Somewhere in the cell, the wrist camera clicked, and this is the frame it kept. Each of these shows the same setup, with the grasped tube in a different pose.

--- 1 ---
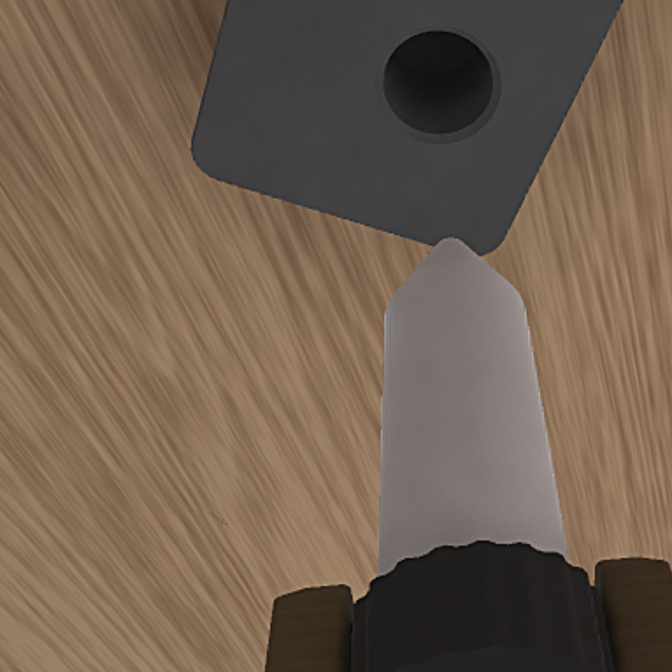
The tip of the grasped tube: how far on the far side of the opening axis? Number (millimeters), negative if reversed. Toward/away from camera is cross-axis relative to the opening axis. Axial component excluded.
0
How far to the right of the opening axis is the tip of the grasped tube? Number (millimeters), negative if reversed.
0
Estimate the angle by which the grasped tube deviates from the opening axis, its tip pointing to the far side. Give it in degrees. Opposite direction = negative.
0
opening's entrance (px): [438, 87]
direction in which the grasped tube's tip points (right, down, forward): [-0.10, -0.61, 0.79]

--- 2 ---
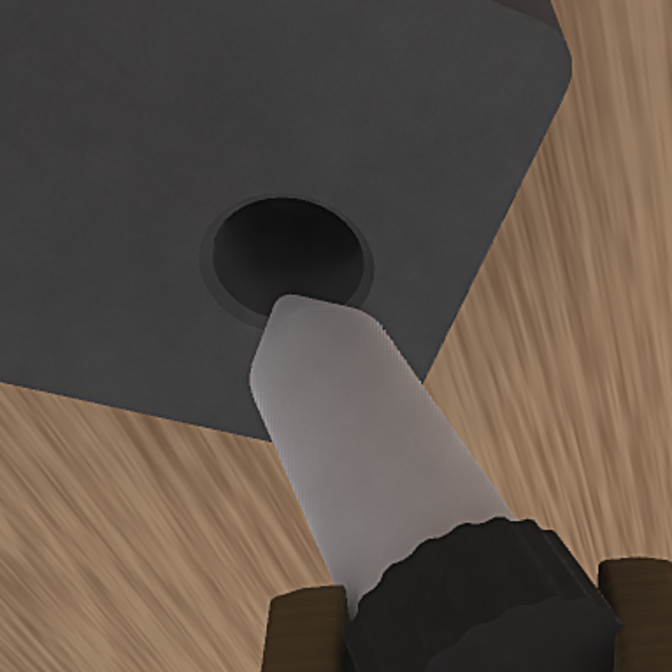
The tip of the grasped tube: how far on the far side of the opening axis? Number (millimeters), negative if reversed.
+5
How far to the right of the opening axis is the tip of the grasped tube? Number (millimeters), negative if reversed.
+1
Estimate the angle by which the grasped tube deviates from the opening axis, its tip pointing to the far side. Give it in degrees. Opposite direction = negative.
+11
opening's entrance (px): [288, 267]
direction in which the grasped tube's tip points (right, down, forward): [-0.45, -0.47, 0.76]

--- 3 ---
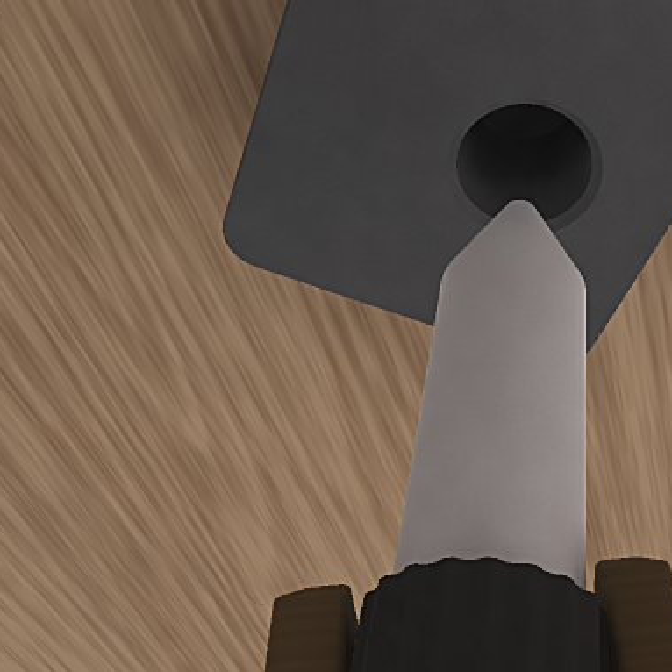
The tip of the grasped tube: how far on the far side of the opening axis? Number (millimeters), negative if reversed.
-3
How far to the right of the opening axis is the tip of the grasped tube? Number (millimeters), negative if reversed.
-1
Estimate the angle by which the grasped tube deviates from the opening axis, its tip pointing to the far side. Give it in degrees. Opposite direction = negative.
-6
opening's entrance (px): [524, 171]
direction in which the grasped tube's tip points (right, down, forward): [0.05, -0.70, 0.72]

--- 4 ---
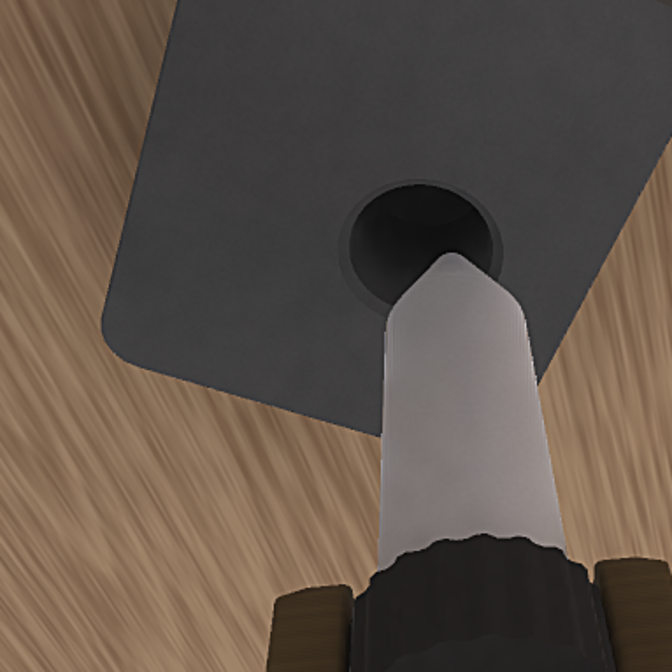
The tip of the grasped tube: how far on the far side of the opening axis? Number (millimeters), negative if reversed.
+1
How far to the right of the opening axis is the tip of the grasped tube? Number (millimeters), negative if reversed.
+5
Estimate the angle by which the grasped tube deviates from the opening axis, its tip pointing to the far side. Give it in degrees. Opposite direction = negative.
-3
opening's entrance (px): [421, 255]
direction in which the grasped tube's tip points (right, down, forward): [-0.10, -0.57, 0.81]

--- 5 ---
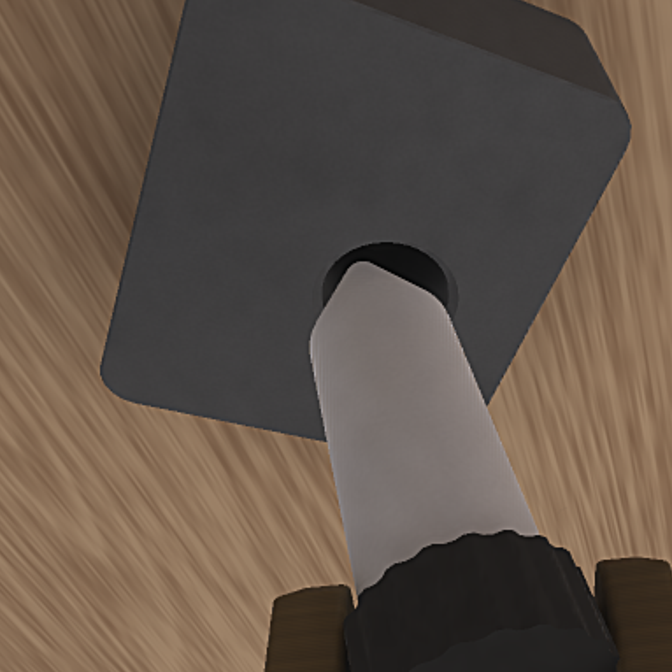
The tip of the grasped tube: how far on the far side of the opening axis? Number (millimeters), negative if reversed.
-18
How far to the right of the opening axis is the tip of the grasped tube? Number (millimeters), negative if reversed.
-4
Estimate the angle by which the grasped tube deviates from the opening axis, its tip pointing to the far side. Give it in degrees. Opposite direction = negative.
+3
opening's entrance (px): [386, 300]
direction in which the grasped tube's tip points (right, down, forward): [-0.29, -0.55, 0.78]

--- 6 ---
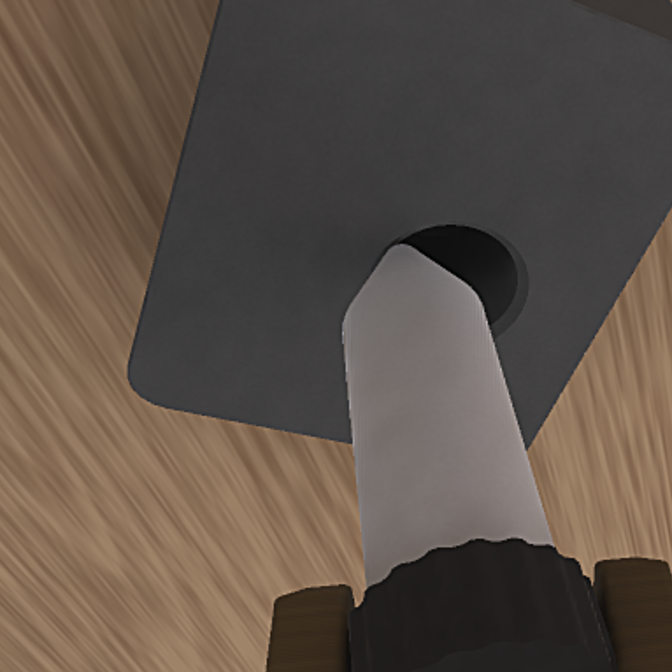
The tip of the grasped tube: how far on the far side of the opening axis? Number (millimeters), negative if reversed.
-8
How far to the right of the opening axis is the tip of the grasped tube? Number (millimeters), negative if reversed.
-7
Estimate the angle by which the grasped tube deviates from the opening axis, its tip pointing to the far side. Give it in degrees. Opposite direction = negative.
0
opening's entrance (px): [448, 290]
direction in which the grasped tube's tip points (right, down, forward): [-0.21, -0.59, 0.78]

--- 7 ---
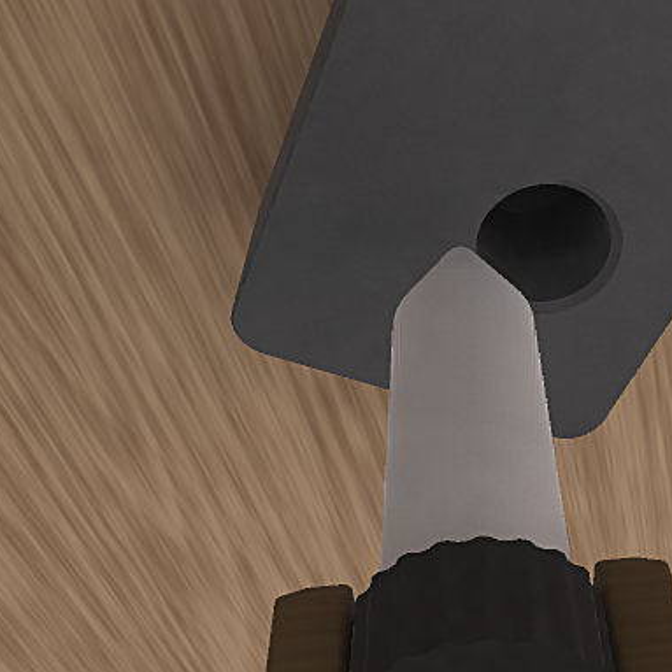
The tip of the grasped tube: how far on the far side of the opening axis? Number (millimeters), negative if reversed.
-6
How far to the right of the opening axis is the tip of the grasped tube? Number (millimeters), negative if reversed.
-15
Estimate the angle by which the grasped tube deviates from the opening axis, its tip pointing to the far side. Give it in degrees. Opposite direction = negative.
-1
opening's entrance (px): [545, 250]
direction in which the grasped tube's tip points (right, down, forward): [-0.08, -0.59, 0.81]
